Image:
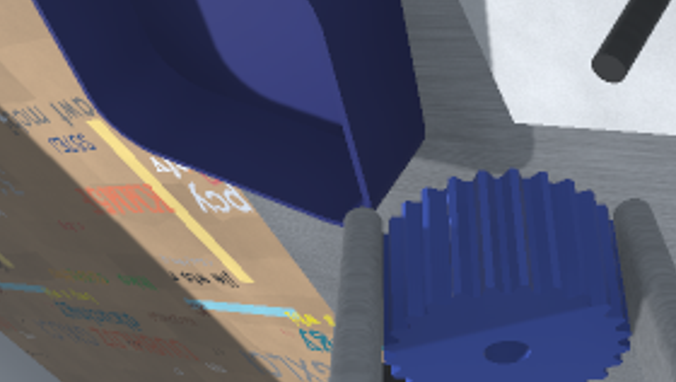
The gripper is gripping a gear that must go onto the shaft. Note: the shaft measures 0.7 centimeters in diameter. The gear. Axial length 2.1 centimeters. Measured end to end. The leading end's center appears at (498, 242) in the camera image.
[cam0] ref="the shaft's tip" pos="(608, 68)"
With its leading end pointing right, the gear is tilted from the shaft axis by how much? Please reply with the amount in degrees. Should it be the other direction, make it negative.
-28.9
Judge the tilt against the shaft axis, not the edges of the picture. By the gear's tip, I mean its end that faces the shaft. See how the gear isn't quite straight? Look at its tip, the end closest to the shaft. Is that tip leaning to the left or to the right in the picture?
Left
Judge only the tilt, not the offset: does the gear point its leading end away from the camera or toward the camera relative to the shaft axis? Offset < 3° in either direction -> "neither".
Away
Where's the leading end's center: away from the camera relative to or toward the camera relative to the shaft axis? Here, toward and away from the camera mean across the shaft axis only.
Toward
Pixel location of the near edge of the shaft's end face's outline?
(615, 57)
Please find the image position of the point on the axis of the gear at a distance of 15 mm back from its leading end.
(504, 320)
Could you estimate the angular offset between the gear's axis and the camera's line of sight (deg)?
55.1
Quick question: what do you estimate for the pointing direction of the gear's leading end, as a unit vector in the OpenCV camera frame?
[-0.03, -0.83, 0.55]
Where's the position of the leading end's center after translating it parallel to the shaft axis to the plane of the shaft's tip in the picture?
(609, 59)
